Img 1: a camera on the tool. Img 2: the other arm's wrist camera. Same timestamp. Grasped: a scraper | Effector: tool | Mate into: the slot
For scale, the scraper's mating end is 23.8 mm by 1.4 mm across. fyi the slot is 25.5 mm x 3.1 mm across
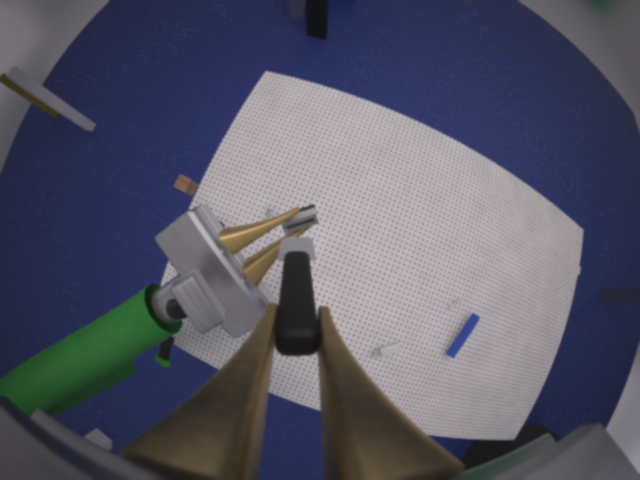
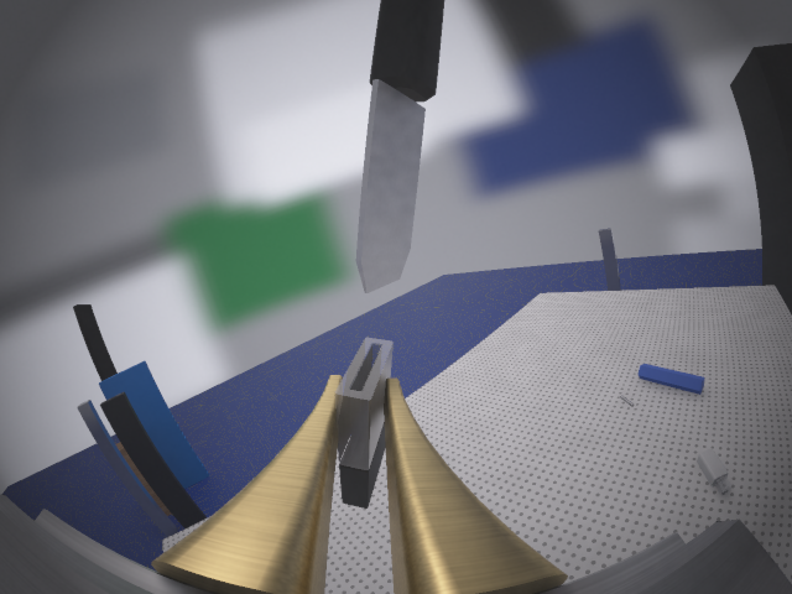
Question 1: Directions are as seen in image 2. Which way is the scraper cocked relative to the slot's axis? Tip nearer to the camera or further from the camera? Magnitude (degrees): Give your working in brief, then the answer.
Tip at x=383, y=285
50 mm back along its center line: x=404, y=82
If it were straight, that would be at x=397, y=80
The difference has a component of 1.5 px further from the camera
At about 1.24 px/mm, that's 1.5 / 1.24 = 1.2 mm
Its rear end leans asin(1.2 / 50) = 1° that way, so its tip points nearer to the camera
So: nearer, 1°
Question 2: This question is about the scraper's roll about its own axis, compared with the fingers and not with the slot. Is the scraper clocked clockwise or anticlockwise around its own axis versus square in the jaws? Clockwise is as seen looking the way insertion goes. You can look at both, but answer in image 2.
anticlockwise
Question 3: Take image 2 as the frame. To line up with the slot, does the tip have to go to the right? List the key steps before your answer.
Tip at x=383, y=285, slot at x=367, y=364
Gap along the axis ≈ 25.8 mm
Pushed straight in, it lands at x=378, y=372
Its miss has a component of 11.5 px to the right
Scale that way ≈ 3.48 px/mm
Offset = 11.5 / 3.48 = 3.3 mm
So: no
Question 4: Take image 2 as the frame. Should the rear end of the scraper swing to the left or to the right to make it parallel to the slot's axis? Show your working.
Tip at x=383, y=285
50 mm back along its center line: x=404, y=82
If it were straight, that would be at x=397, y=80
The difference has a component of 6.5 px to the right
At about 4.35 px/mm, that's 6.5 / 4.35 = 1.5 mm
Its rear end leans asin(1.5 / 50) = 2° that way, so its tip points to the left
So: left
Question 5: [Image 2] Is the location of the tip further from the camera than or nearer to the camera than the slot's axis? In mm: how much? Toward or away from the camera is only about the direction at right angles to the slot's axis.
nearer, 3.8 mm
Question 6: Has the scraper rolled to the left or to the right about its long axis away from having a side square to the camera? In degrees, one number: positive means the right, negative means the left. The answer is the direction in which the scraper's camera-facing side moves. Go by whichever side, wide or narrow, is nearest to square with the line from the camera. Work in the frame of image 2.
-29
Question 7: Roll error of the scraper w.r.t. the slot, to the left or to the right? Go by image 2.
left
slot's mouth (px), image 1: x=300, y=223
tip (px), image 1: x=297, y=237
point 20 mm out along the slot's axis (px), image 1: x=299, y=229
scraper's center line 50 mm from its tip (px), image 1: x=296, y=262
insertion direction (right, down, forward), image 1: [-0.05, -0.29, 0.95]
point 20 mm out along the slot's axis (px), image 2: x=370, y=300
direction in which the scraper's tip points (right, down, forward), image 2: [-0.10, 0.94, 0.33]
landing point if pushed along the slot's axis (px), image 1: x=298, y=229
